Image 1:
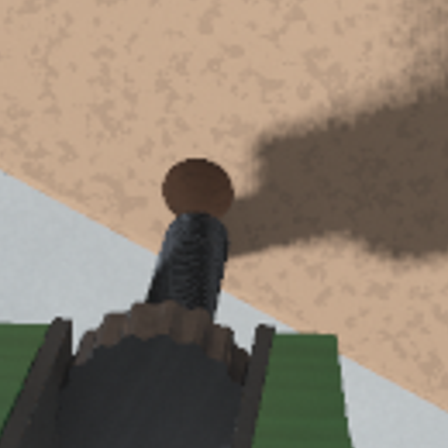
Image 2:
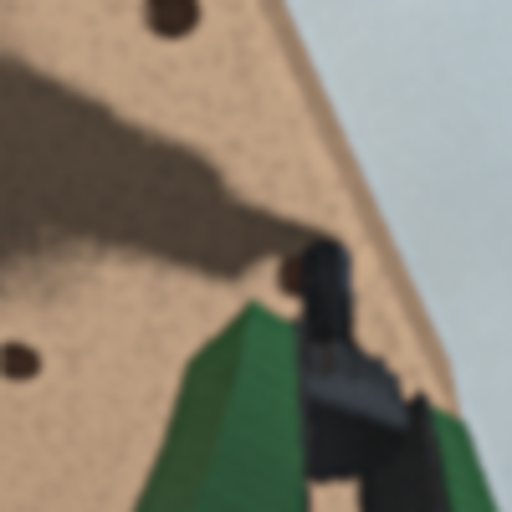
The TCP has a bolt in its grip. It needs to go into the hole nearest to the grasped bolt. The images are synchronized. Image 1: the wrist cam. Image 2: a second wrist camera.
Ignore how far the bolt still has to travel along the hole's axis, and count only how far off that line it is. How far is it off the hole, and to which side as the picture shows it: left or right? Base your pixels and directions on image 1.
1.3 mm to the right
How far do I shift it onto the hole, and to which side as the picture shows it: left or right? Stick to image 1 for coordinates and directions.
1.3 mm to the left
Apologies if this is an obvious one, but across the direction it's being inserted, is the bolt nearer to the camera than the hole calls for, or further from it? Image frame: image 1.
further
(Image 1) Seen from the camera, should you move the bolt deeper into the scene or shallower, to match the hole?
Shallower
